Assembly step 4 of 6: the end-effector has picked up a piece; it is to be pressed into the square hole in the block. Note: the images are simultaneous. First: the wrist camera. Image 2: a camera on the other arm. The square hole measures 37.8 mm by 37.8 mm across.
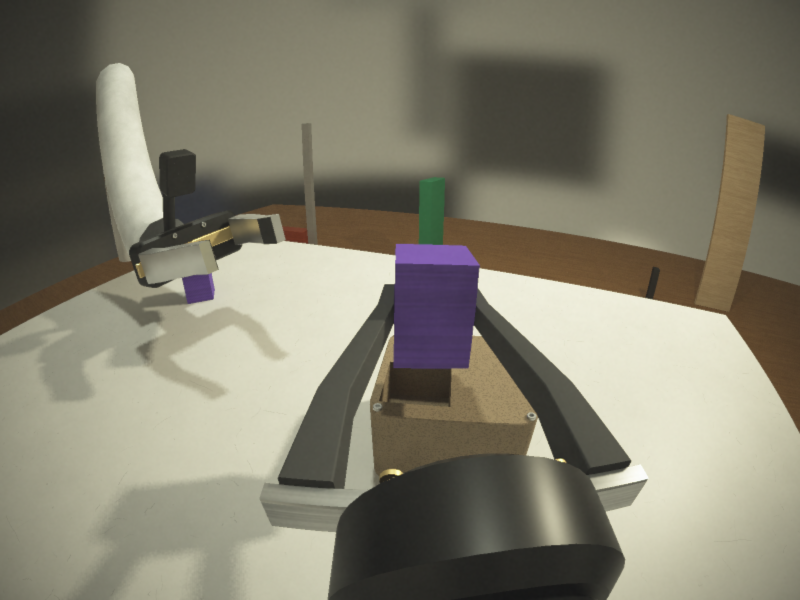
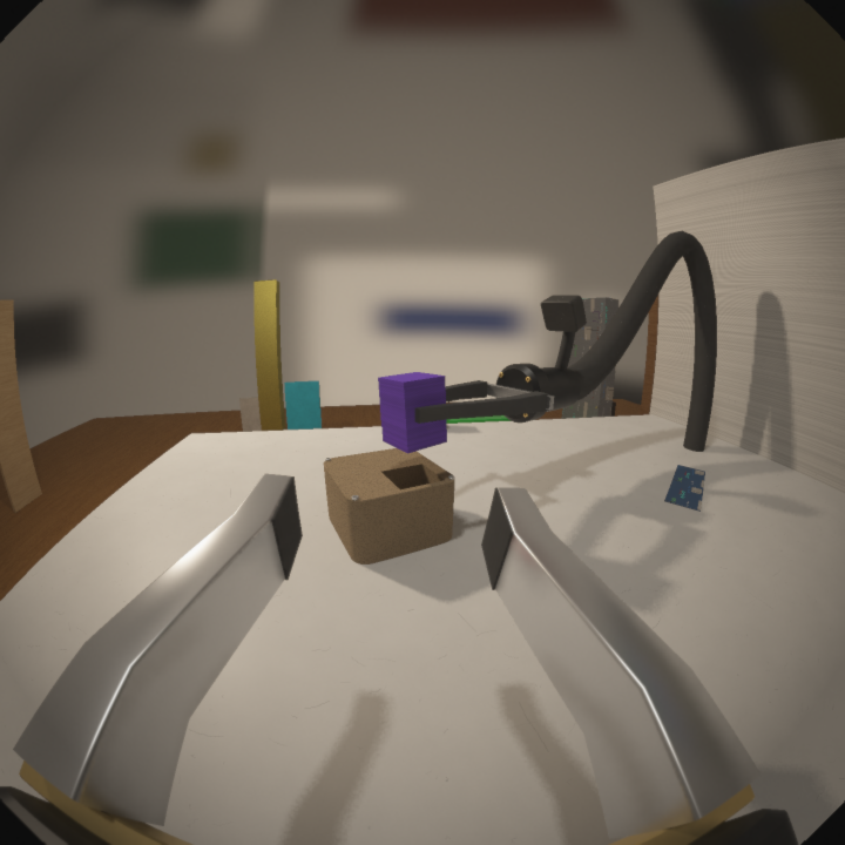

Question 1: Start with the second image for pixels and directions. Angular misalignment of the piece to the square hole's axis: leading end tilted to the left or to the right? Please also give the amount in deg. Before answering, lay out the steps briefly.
Leading end at (414, 441)
50 mm back along its center line: (410, 377)
If it were straight, that would be at (414, 377)
The difference has a component of 3.8 px to the left
At about 1.35 px/mm, that's 3.8 / 1.35 = 2.8 mm
Its top leans asin(2.8 / 50) = 3° that way, so its leading end points to the right
Answer: Right, 3°

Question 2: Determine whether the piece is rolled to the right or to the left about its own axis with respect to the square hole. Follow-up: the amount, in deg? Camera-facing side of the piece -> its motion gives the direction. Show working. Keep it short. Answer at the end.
Across its leading end, its midline runs from (394, 447) to (432, 436)
Matched to the square hole, that would run from (393, 446) to (434, 437)
So it's rolled about 8° to the right
Answer: Right, 8°

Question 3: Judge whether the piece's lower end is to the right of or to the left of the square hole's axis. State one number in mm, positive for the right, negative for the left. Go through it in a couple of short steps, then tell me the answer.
Leading end at (414, 441), square hole at (412, 475)
Gap along the axis ≈ 25.6 mm
Pushed straight in, it lands at (414, 472)
Its miss has a component of 2.2 px to the right
Scale that way ≈ 1.27 px/mm
Offset = 2.2 / 1.27 = 1.7 mm
Answer: 1.7

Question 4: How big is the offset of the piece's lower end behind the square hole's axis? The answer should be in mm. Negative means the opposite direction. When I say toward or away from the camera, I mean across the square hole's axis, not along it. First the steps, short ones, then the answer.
The second image: leading end at (414, 441), square hole at (412, 475)
The first image: leading end at (428, 349), square hole at (417, 382)
Let g be the gap along the axis, d the offset away from the second image's camera, and s the offset to the right in the second image
s ≈ 1.8 mm
In the second image it looks 26.3 mm out along the axis: 0.92 g + 0.4 d = 26.3
In the first image it looks 5.1 mm across the axis (right is positive): 0.86 d - 0.51 s = 5.1
Solving: g = 25.5 mm, d = 7.0 mm
Answer: 7.0
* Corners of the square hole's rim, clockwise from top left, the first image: (389, 361), (451, 366), (450, 406), (378, 401)
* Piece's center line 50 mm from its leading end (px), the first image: (434, 255)
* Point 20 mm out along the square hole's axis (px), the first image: (418, 353)
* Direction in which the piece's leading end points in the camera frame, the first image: [-0.02, 0.93, 0.37]
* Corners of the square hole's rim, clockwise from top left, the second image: (380, 471), (422, 463), (445, 480), (400, 489)
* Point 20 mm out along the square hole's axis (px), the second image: (412, 451)
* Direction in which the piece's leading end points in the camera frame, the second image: [0.05, 0.96, 0.27]
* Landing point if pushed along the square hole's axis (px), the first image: (426, 388)

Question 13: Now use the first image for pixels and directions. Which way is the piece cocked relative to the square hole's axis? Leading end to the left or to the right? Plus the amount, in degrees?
Left, 1°

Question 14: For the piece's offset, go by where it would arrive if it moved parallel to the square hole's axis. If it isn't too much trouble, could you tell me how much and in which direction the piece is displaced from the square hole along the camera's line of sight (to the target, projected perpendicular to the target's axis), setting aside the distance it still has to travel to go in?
5.1 mm toward the camera

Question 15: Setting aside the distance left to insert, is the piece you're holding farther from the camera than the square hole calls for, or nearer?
Nearer
